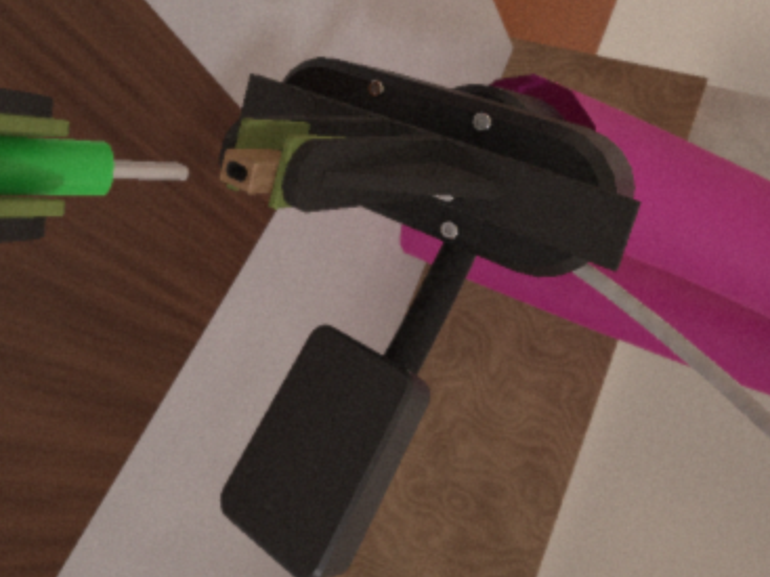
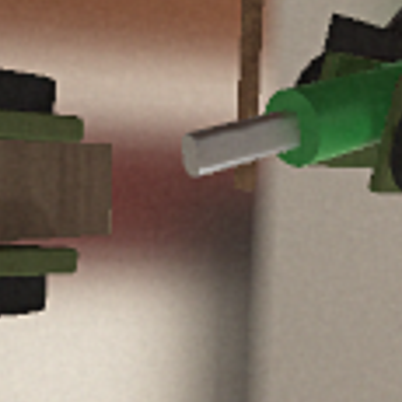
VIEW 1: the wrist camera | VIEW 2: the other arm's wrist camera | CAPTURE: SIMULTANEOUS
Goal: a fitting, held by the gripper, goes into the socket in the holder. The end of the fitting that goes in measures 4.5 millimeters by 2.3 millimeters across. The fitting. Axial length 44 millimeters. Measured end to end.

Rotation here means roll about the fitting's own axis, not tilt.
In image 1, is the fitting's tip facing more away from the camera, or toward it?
away
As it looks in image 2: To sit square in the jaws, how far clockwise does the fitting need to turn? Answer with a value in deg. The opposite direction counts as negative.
14
